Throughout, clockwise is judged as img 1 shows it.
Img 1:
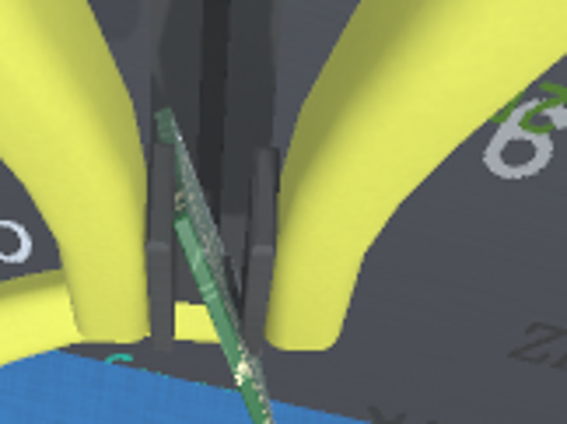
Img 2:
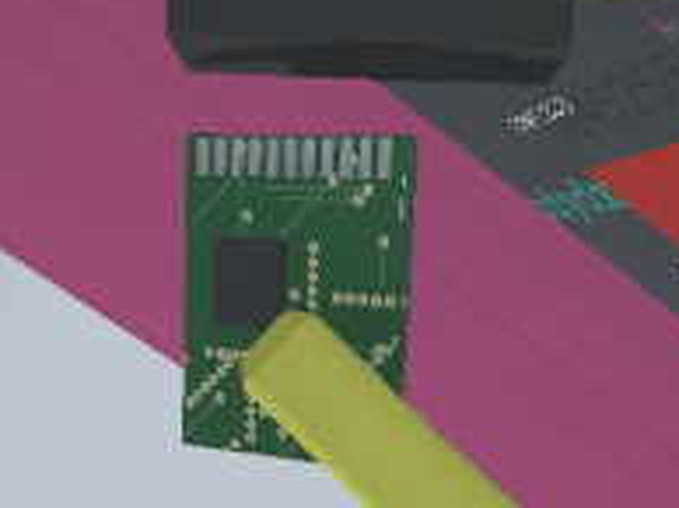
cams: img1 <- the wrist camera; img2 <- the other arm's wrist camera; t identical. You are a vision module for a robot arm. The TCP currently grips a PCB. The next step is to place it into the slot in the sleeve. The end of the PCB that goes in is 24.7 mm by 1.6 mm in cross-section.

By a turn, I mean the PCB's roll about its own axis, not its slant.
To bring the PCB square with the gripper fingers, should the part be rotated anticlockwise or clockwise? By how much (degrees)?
clockwise, 25 degrees

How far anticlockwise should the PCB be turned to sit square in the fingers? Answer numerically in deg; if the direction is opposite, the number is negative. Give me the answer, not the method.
-25
